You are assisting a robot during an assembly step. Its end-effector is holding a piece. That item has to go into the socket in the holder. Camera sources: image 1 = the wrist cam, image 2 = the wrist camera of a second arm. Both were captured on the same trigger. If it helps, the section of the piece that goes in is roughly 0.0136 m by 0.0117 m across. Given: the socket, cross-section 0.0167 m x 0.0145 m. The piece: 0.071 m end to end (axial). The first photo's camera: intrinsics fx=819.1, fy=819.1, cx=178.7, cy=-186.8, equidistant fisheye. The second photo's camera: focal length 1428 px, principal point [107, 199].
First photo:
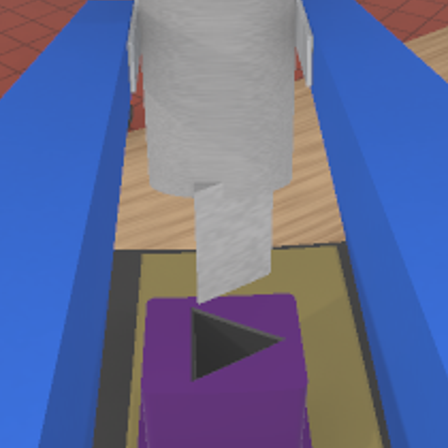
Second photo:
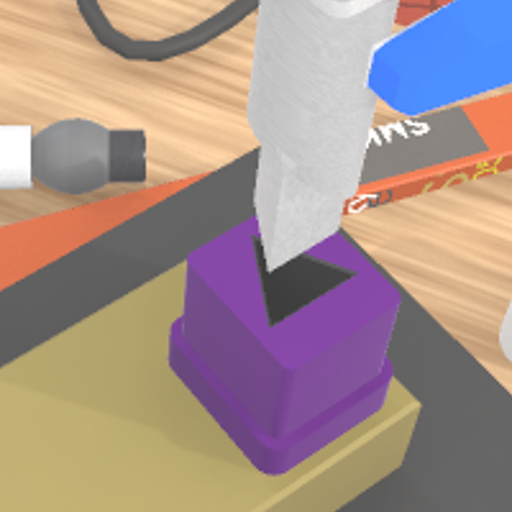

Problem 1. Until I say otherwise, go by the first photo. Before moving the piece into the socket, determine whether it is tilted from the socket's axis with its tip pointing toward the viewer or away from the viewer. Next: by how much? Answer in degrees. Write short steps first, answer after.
If it were straight, the piece would be seen about 47° from end-on
It's seen about 47° from end-on
Its rear end leans 47 - 47 = 0°
Answer: 0 deg
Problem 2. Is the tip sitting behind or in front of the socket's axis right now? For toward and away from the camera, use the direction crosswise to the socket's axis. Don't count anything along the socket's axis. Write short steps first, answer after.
The first photo: tip at [222, 276], socket at [222, 341]
The second photo: tip at [286, 235], socket at [293, 277]
Let g be the gap along the axis, d the offset away from the first photo's camera, and s the offset to the right in the first photo
s ≈ 0.0 mm
In the first photo it looks 11.0 mm out along the axis: 0.68 g + 0.73 d = 11.0
In the second photo it looks 6.0 mm out along the axis: 0.59 g - 0.59 d + 0.56 s = 6.0
Solving: g = 13.1 mm, d = 2.9 mm
Answer: Behind
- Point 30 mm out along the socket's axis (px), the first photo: [221, 208]
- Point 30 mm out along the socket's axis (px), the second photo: [314, 153]
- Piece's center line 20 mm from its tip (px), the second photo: [301, 147]
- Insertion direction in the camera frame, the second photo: [0.00, 0.63, 0.78]
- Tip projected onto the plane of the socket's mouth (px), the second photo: [278, 286]
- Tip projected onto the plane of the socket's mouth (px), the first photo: [222, 330]
